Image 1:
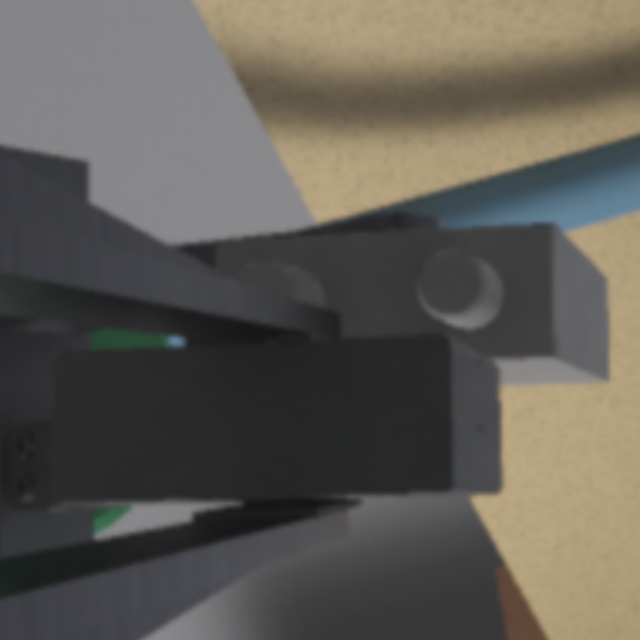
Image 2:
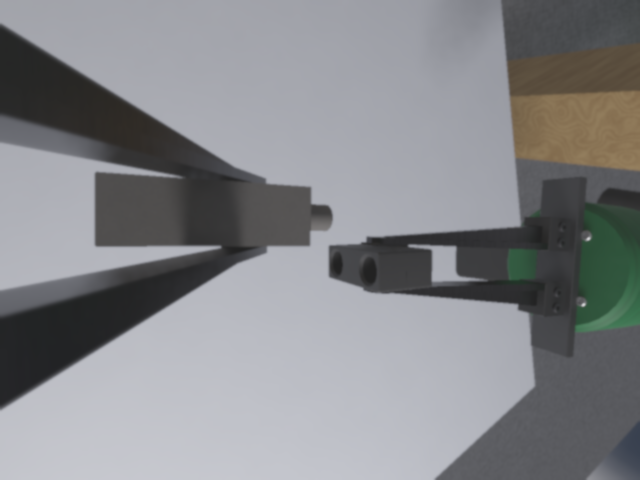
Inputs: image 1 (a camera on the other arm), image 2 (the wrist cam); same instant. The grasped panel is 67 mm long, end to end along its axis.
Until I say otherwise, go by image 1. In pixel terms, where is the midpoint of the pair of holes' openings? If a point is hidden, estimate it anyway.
[330, 434]

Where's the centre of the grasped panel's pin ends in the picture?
[355, 288]

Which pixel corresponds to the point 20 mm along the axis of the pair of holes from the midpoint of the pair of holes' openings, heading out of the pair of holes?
[380, 442]

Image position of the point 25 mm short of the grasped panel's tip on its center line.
[411, 310]

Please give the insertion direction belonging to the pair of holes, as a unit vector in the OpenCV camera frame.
[-0.15, -0.02, -0.99]

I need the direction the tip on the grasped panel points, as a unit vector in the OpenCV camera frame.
[-0.18, 0.02, -0.98]

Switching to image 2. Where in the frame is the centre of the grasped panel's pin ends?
[313, 218]

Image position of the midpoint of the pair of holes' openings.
[350, 266]

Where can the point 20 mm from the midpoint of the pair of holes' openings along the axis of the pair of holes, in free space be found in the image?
[303, 269]

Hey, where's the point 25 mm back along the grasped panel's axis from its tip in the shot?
[245, 216]

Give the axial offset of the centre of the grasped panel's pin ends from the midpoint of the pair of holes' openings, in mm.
16.6

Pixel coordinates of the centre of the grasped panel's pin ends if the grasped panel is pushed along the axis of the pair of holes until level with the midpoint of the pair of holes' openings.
[352, 218]

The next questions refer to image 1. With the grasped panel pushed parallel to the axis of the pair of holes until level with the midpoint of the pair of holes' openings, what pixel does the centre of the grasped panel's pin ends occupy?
[311, 263]

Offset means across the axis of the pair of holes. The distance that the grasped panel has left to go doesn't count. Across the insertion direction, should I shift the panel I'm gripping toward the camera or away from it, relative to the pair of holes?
I should shift it toward the camera.

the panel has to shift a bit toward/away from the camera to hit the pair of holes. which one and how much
toward, 8.6 mm

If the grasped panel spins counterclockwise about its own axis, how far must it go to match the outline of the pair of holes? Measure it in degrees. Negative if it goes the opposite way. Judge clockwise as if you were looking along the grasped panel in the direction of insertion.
-1

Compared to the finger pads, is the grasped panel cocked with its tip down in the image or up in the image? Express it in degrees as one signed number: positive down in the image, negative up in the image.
+2

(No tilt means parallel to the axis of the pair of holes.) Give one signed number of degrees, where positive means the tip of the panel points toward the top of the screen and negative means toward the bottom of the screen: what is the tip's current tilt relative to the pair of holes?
-3

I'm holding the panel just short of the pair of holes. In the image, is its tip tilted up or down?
Down

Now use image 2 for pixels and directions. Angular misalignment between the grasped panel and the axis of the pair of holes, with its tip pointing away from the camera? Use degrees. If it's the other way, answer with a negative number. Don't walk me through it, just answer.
-1
